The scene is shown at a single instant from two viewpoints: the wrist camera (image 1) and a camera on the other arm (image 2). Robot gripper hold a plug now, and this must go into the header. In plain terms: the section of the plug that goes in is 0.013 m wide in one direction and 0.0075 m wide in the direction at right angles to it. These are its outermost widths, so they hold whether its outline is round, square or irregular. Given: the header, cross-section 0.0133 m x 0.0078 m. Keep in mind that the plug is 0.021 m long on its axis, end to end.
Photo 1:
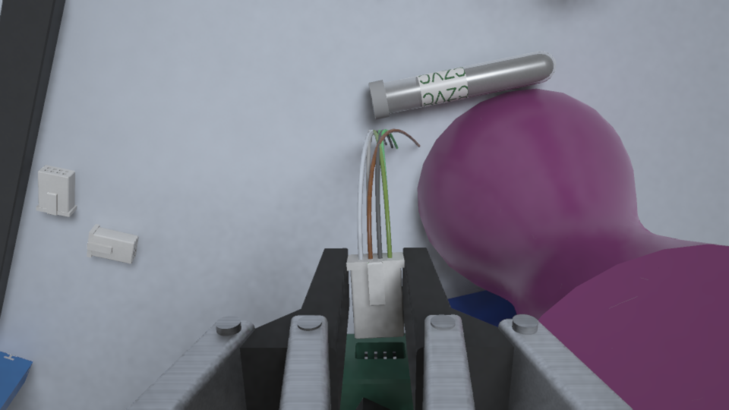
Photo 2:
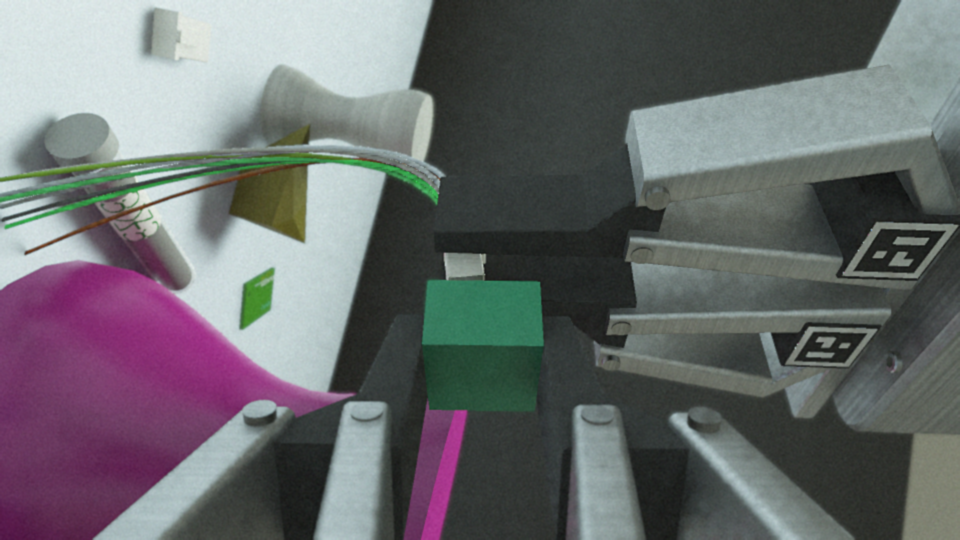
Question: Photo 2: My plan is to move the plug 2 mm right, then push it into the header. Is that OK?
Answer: Not yet. Tilt the plug's rear end 7.7° right and 2.0° to the far side, pivoting on its tip. Then make that move, and guide it straight in.
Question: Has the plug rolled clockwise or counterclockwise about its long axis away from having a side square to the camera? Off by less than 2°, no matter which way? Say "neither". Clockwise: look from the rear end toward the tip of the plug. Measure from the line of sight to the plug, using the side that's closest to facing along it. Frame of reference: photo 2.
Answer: counterclockwise
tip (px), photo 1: (379,332)
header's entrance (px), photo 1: (380,350)
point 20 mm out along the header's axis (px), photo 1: (379,281)
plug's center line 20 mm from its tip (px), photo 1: (375,259)
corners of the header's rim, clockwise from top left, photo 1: (355,342), (404,341), (406,358), (354,359)
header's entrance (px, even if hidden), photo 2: (474,310)
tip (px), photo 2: (466,294)
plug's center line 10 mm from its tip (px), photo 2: (462,258)
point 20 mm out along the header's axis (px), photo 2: (476,241)
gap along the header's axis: 4 mm
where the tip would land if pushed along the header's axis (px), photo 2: (466,310)
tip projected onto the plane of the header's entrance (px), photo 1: (379,346)
